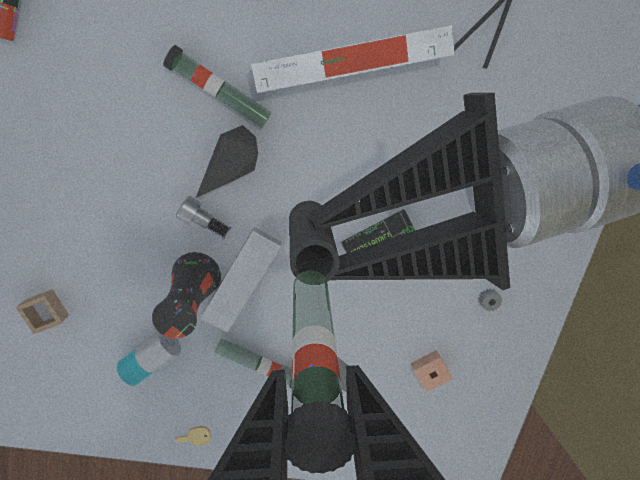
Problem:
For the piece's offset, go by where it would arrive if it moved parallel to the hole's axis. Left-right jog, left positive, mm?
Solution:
-3.6 mm
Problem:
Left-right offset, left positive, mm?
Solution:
3.6 mm
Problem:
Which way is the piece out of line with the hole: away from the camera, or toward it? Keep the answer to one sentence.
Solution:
It is out of line away from the camera.
